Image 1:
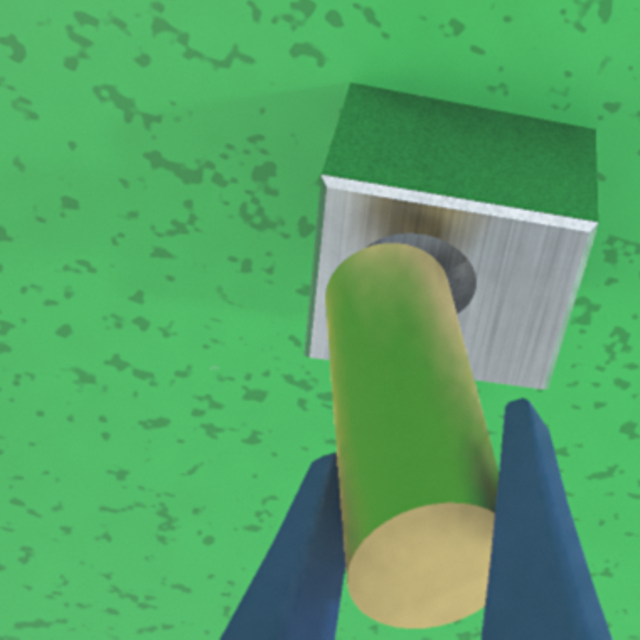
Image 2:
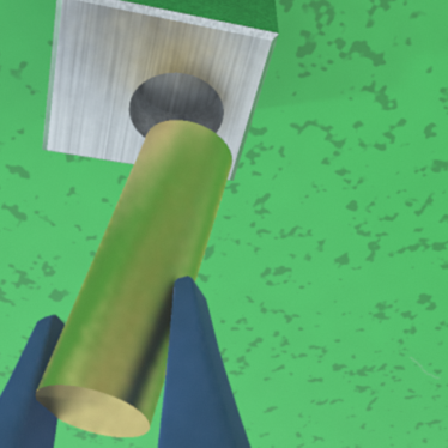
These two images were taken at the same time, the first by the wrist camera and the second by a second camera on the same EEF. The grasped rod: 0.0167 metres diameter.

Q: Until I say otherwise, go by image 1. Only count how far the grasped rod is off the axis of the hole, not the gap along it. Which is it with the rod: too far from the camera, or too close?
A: Too close to the camera, 3.1 mm.
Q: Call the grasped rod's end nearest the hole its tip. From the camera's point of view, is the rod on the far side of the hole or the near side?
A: The near side
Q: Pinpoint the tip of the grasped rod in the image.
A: (388, 295)
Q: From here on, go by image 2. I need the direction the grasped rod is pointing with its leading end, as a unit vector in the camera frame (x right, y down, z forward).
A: [0.19, -0.73, 0.66]
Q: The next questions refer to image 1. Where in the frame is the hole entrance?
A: (414, 280)
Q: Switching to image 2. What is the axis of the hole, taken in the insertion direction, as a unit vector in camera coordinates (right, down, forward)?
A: [-0.06, -0.63, 0.78]
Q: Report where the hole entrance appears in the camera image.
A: (176, 112)
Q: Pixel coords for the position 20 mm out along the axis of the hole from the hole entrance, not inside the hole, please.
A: (170, 182)
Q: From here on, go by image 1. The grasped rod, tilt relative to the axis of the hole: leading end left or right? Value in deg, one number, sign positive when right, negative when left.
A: -11
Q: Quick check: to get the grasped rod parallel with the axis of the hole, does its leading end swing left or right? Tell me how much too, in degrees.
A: Right, 11°
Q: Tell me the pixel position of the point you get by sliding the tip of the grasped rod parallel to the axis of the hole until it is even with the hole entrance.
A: (395, 260)
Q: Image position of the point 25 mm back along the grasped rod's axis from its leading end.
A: (407, 408)
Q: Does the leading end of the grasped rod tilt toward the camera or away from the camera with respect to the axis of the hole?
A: Away
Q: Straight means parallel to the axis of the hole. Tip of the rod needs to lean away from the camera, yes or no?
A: No
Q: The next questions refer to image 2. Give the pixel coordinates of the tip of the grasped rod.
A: (188, 152)
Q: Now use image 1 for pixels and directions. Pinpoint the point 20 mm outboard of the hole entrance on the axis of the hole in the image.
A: (396, 383)
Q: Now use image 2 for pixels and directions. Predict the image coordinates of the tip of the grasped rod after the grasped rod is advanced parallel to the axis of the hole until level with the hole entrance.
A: (190, 128)
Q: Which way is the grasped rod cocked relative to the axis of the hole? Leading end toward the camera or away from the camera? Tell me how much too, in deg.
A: Toward, 11°
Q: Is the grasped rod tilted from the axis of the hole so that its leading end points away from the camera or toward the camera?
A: Toward
